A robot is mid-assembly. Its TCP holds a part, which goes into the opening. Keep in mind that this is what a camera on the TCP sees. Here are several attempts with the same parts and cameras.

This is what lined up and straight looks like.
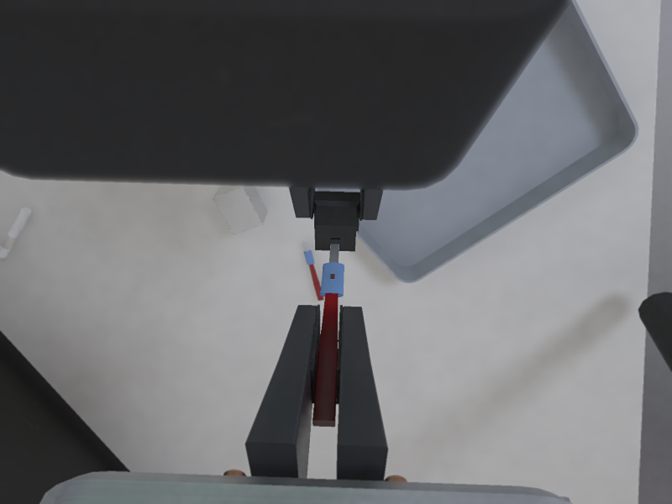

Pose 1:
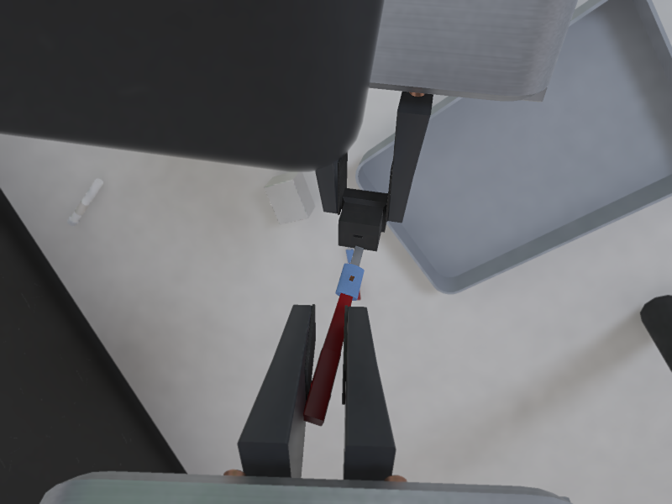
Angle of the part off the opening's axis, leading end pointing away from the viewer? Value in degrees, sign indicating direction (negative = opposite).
+0.7
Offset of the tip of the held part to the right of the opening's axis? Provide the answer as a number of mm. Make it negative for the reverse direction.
+2
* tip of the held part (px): (359, 247)
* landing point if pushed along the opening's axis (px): (362, 237)

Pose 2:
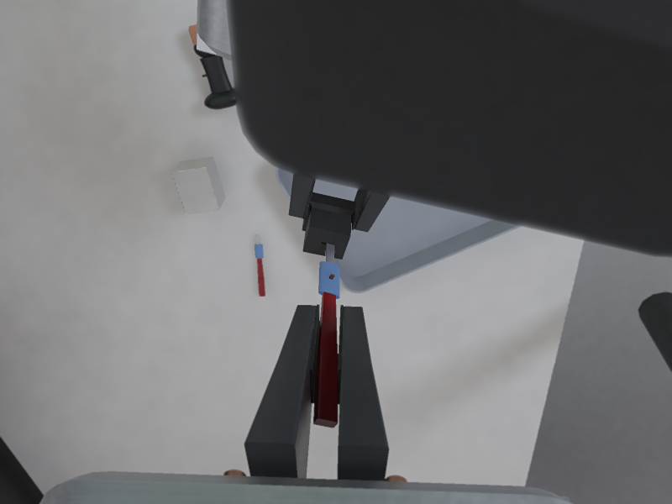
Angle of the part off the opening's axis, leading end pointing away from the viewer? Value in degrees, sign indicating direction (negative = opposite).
-0.2
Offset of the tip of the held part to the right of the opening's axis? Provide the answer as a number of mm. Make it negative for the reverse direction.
+2
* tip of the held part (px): (330, 244)
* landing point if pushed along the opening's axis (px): (330, 244)
